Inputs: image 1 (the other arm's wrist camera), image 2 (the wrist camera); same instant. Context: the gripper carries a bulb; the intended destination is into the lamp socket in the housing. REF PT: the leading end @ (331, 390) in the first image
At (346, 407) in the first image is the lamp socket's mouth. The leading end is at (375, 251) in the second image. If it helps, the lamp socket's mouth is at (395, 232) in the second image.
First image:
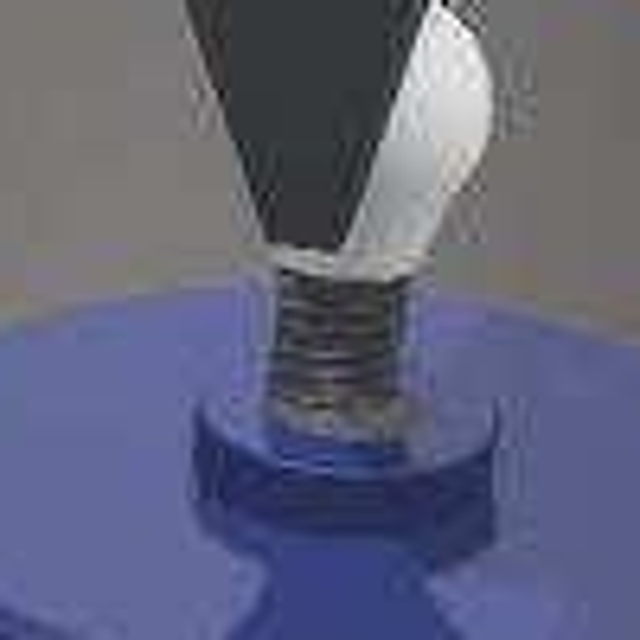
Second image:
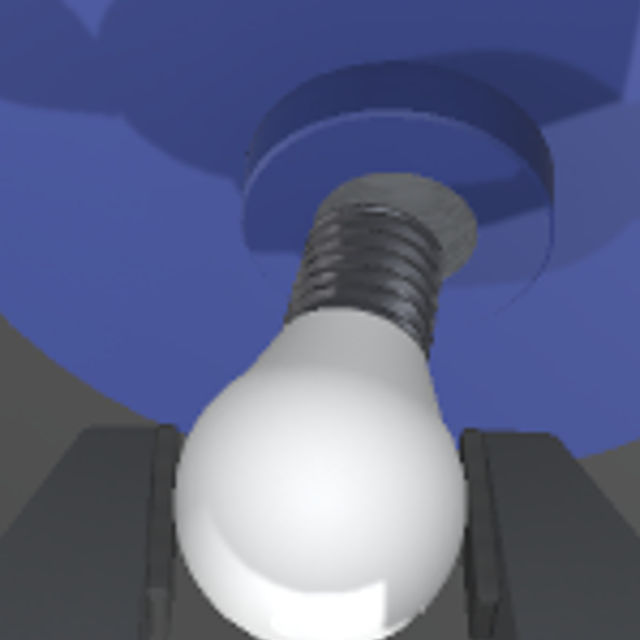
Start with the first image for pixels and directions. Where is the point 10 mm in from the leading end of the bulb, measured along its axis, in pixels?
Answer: (343, 281)

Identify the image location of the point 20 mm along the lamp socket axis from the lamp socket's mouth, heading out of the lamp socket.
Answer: (368, 192)

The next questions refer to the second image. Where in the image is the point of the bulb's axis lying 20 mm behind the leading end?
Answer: (332, 442)

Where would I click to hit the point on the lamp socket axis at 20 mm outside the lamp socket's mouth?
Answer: (381, 425)

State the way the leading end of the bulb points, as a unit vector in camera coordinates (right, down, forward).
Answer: [0.21, -0.69, 0.69]

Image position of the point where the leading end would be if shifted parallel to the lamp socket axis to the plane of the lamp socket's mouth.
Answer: (376, 245)

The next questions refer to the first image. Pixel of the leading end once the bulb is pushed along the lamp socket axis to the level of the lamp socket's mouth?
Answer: (330, 398)

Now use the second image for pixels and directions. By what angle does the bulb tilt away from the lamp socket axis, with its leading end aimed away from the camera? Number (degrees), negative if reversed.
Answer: 0

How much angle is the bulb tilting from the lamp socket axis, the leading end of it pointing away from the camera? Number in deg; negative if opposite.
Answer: 0

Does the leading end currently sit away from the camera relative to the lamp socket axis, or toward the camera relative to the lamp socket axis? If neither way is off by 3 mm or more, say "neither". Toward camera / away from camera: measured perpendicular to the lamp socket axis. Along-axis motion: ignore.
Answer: neither

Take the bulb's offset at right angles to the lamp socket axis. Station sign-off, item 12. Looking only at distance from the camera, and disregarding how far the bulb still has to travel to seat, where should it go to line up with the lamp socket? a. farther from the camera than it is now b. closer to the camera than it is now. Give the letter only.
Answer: b

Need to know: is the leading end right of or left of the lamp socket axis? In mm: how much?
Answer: 1.5 mm left

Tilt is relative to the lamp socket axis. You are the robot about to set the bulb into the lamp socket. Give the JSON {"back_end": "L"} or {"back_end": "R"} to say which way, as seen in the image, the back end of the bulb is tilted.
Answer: {"back_end": "L"}

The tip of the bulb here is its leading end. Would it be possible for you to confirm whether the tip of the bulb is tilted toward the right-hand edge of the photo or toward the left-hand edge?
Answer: It is tilted toward the right-hand edge.
